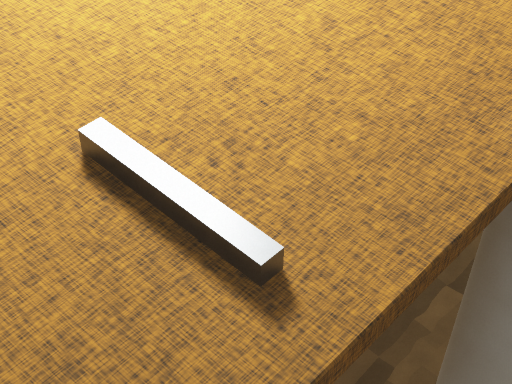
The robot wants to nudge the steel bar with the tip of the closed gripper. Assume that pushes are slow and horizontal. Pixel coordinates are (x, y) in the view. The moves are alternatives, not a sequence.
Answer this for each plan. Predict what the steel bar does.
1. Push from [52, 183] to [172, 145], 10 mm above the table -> It slides, and turns clockwise by about 30° (seen from above).
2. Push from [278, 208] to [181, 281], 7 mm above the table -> It slides, and turns clockwise by about 35° (seen from above).
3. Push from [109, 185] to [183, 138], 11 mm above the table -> It slides, and turns clockwise by about 35° (seen from above).
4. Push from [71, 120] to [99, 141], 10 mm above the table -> It slides along with almost no turn.
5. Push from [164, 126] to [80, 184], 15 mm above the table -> It slides, and turns counterclockwise by about 30° (seen from above).
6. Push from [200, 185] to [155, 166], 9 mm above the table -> It slides along with almost no turn.
